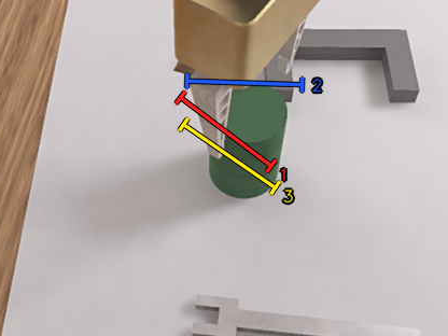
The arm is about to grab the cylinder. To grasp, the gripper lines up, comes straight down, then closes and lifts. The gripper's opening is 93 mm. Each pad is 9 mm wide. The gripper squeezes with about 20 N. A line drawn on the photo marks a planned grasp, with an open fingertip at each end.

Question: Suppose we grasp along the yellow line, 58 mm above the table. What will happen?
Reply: It slips out as the fingers close.
